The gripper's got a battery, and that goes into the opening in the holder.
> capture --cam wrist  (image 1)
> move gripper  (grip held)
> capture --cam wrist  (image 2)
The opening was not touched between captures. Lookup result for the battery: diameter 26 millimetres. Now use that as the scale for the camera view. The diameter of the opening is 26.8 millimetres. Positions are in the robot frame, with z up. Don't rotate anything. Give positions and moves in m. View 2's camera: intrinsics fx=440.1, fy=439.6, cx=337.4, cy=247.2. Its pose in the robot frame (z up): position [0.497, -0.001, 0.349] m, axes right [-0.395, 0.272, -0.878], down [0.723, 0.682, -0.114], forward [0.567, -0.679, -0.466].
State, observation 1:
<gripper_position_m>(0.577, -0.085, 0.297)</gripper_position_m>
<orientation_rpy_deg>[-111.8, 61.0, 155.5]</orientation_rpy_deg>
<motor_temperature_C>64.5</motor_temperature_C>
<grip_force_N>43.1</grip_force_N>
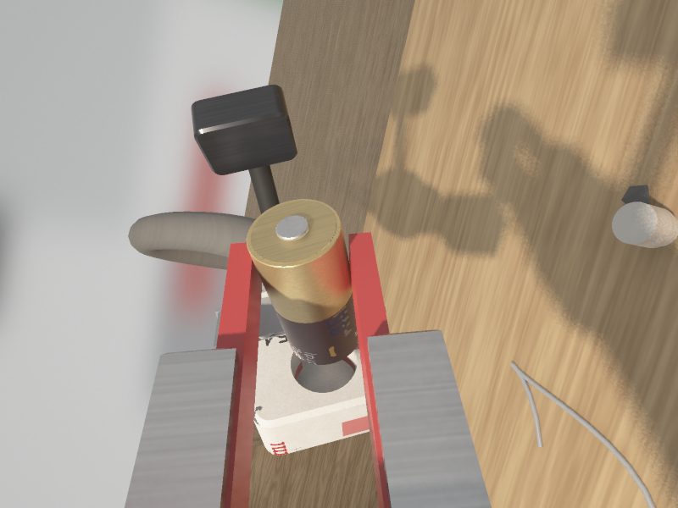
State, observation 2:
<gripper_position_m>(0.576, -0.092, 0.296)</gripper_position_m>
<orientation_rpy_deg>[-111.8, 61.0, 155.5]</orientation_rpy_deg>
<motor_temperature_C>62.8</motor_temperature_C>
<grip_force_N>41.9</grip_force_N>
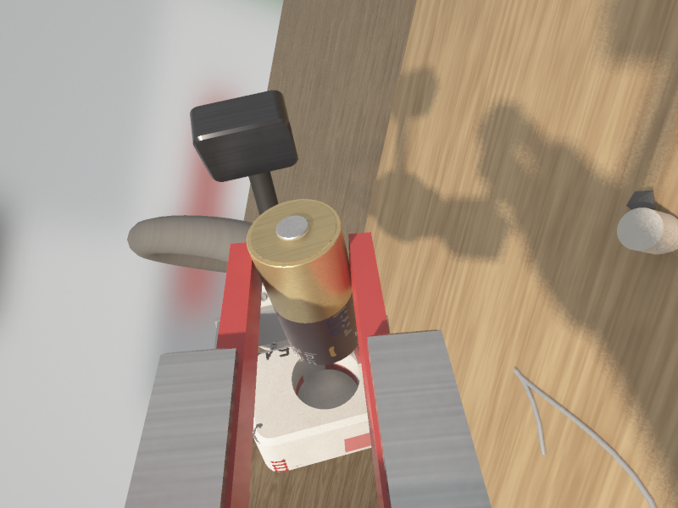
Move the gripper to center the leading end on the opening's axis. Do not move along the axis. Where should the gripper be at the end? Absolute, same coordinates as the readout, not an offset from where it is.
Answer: (0.577, -0.090, 0.298)
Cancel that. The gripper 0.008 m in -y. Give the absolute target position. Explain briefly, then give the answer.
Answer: Now at (0.576, -0.092, 0.296)
Move by (0.000, -0.008, 0.000)
x: 0.576 + 0.000 = 0.576
y: -0.092 - 0.008 = -0.100
z: 0.296 + 0.000 = 0.296
Final answer: (0.576, -0.100, 0.296)
